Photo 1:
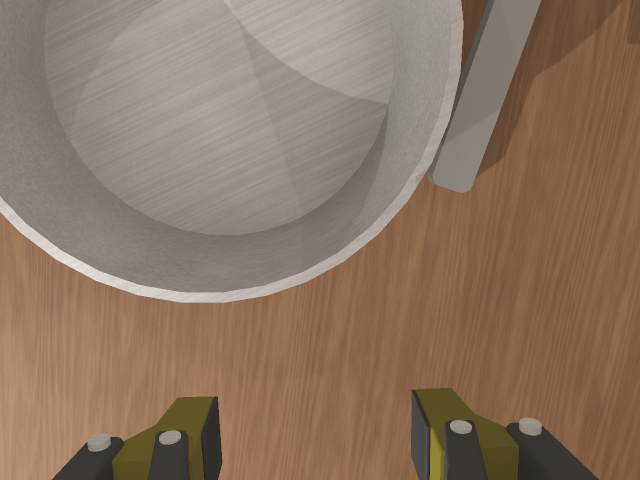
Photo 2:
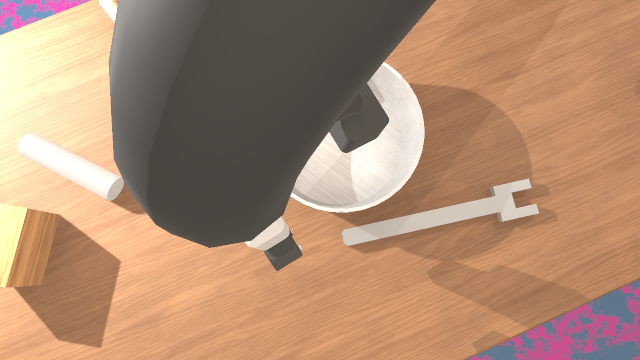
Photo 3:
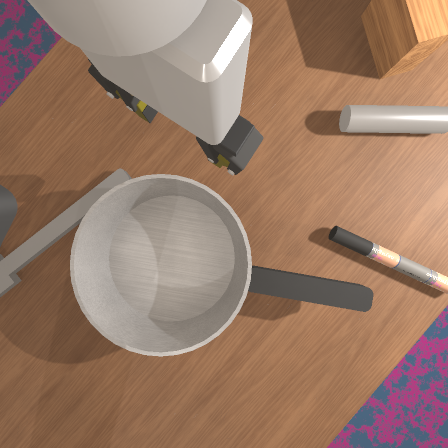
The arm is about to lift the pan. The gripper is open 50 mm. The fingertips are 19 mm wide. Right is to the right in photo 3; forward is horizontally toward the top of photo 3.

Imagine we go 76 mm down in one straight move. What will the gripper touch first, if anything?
Nothing
